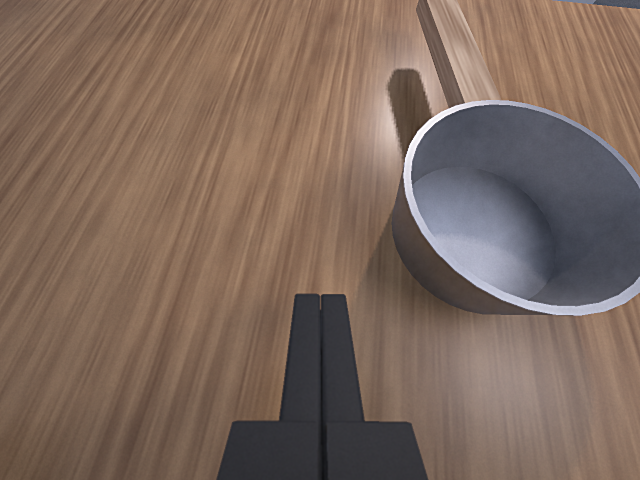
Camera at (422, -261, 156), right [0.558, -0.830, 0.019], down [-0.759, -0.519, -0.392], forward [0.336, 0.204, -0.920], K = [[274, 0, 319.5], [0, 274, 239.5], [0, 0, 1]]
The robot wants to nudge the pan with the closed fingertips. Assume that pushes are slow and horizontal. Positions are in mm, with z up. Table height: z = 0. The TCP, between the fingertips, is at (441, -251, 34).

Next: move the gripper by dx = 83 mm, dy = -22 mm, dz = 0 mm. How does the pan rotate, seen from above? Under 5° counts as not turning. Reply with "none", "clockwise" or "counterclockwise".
clockwise

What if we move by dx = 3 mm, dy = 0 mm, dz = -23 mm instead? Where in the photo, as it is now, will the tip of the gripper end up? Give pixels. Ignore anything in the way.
(322, 306)
